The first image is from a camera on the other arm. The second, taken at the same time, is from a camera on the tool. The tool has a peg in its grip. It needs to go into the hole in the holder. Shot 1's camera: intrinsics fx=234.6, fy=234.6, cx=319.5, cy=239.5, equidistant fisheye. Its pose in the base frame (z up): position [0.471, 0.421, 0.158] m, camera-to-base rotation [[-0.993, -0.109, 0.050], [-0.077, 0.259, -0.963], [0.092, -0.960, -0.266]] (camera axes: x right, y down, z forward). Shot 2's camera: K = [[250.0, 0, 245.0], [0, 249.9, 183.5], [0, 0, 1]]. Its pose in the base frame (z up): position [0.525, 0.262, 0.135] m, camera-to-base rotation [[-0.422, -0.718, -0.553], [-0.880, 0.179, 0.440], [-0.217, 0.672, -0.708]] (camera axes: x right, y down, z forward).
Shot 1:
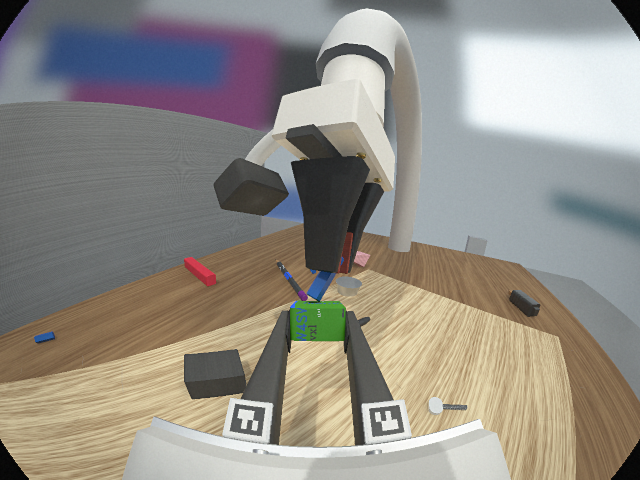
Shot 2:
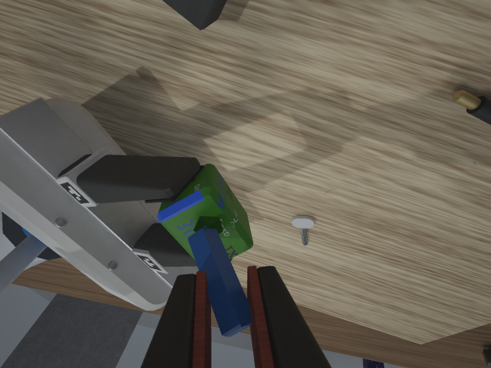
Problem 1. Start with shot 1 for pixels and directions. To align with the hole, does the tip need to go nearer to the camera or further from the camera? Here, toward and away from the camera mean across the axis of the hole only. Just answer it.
further

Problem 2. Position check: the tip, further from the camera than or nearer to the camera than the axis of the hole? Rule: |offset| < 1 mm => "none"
nearer
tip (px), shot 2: [201, 234]

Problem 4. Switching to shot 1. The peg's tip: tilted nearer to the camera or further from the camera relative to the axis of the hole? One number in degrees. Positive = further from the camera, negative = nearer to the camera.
-6

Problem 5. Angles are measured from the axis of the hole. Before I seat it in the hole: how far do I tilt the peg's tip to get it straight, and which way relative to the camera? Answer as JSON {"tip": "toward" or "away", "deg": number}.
{"tip": "away", "deg": 6}

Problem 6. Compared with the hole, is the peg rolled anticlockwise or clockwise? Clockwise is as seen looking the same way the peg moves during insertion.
clockwise

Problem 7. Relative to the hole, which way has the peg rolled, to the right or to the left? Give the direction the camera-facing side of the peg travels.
left
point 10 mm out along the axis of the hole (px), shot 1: [313, 284]
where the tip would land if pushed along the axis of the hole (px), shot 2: [202, 229]
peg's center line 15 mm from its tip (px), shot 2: [220, 280]
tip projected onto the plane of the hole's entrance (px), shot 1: [312, 302]
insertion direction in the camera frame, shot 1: [-0.01, 0.99, -0.16]
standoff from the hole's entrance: 2.6 mm

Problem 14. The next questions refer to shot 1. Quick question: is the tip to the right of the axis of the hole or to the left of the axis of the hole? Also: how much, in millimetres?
0.5 mm left
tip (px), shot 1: [312, 297]
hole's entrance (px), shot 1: [313, 302]

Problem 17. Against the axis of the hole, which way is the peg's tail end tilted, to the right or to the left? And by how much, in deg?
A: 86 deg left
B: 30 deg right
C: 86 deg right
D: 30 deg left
B

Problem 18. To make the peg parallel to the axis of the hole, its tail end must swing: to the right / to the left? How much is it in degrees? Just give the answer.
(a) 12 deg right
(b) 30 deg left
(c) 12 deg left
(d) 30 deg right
b
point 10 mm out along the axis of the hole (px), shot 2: [208, 249]
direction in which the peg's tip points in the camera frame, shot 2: [-0.42, -0.73, 0.54]
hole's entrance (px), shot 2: [208, 227]
